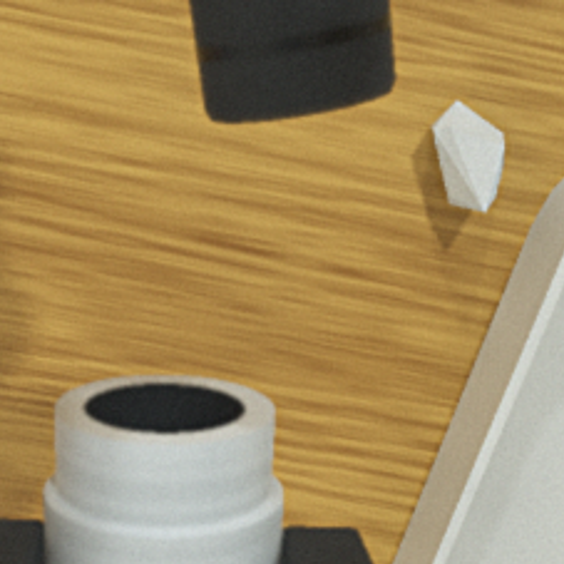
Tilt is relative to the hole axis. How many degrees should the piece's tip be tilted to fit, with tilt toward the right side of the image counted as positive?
-10°
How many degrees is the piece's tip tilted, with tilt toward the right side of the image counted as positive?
10°
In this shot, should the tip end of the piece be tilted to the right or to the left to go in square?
It should be tilted to the left.
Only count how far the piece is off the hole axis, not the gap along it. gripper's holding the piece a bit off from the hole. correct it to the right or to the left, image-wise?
to the left
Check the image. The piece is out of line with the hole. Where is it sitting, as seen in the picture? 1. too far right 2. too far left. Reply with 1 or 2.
1
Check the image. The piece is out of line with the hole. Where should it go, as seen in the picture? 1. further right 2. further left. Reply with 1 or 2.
2
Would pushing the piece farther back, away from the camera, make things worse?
No
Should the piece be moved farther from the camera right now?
Yes
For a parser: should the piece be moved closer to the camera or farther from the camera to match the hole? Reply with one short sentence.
It should be moved farther from the camera.
